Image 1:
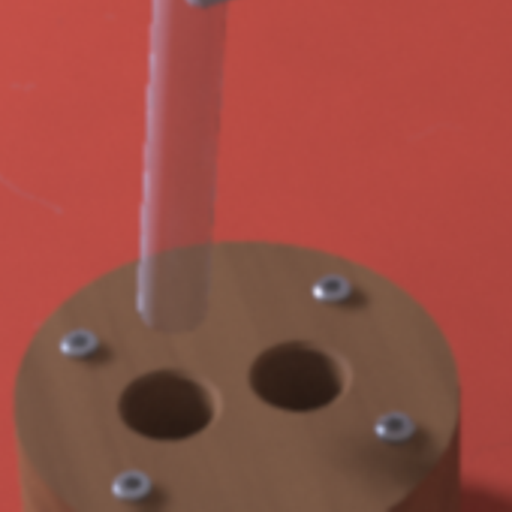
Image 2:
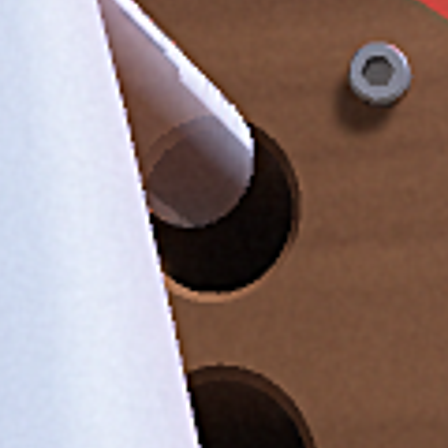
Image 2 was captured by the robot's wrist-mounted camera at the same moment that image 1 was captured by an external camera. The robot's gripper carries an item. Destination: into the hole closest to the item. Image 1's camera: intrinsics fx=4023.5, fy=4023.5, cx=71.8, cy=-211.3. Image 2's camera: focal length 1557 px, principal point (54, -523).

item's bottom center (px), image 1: (172, 311)
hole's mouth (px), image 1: (169, 404)
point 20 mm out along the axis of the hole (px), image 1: (163, 301)
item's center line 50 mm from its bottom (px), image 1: (188, 48)
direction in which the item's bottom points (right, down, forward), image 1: [-0.03, 0.79, 0.61]
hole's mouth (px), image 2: (213, 205)
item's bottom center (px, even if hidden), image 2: (194, 160)
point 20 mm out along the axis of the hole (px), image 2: (151, 118)
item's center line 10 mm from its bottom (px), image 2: (153, 123)
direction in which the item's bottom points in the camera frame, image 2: [0.36, 0.59, 0.72]
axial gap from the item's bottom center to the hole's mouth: 16 mm
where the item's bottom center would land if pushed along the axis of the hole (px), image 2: (239, 226)
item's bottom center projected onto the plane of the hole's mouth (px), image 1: (177, 391)
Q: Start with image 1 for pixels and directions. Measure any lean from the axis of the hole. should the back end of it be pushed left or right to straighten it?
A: left
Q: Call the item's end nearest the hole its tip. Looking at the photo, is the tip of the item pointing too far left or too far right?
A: It's pointing too far left.
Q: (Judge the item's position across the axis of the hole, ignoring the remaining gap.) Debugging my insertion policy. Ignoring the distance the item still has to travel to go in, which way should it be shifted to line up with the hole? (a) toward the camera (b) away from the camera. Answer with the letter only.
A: a
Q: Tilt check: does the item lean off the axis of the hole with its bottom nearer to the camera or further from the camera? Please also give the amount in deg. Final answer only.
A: further, 3°
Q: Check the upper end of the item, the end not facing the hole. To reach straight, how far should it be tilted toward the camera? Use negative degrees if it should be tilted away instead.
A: -3°
